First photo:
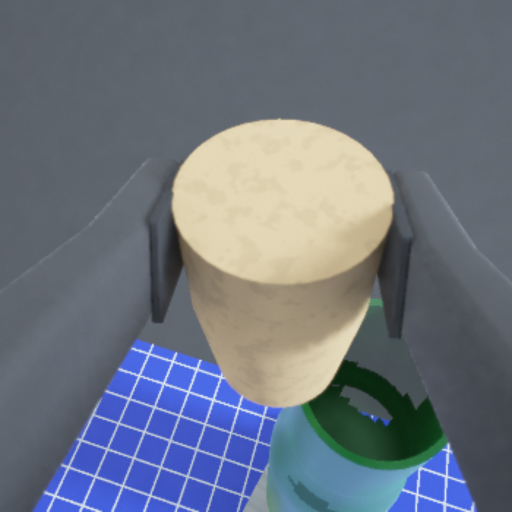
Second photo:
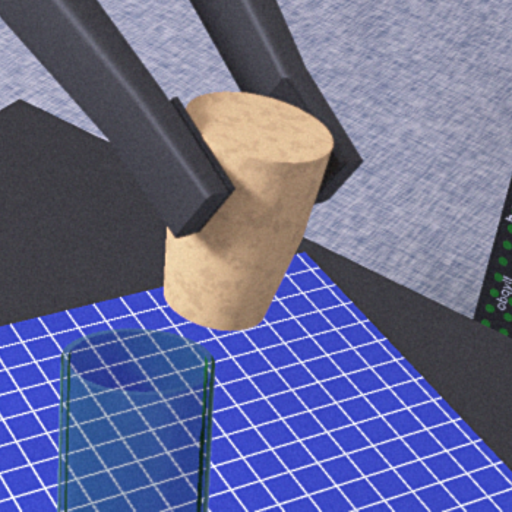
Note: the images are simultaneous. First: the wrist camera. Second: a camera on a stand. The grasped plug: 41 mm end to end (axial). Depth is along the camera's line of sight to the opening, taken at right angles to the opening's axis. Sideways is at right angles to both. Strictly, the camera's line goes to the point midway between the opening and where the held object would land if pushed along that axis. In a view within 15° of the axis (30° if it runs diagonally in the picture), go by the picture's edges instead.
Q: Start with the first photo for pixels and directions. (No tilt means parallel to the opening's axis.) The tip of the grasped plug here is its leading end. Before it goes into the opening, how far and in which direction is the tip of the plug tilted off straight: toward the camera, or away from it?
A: 12° toward the camera

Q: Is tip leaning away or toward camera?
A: toward

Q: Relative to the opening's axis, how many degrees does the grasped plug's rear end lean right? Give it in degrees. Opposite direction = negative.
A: -5

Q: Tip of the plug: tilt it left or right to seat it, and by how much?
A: Left by 5°
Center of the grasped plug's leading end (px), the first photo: (277, 349)
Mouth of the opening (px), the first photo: (380, 378)
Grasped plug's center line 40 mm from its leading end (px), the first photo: (282, 196)
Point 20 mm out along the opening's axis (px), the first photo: (399, 345)
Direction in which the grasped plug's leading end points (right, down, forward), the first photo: [0.02, 0.71, 0.71]
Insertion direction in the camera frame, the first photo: [0.01, 0.53, 0.85]
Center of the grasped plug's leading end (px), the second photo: (214, 301)
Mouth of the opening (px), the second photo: (137, 360)
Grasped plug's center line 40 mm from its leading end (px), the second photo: (258, 128)
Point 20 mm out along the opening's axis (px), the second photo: (141, 266)
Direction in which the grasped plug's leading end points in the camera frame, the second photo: [-0.18, 0.90, 0.40]
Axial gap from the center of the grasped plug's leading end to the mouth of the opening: 9 mm
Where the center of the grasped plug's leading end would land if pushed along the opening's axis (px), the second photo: (212, 339)
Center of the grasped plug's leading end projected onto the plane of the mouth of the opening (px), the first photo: (276, 363)
